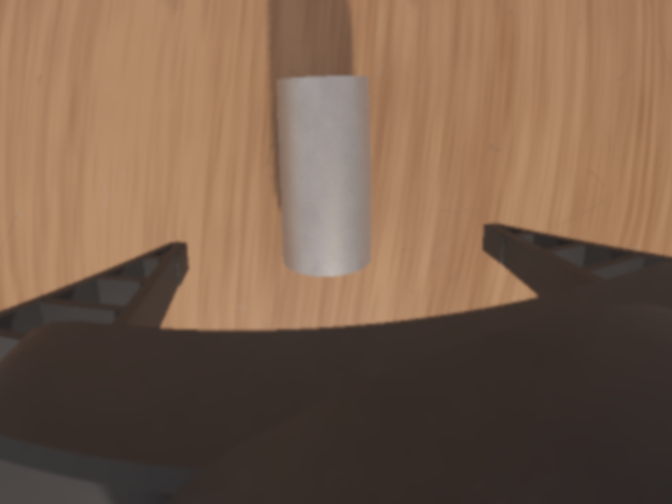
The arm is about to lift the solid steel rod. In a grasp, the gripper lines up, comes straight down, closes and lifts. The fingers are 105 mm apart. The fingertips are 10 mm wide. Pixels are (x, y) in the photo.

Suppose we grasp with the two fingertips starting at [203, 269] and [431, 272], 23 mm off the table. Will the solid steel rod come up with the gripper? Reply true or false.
false
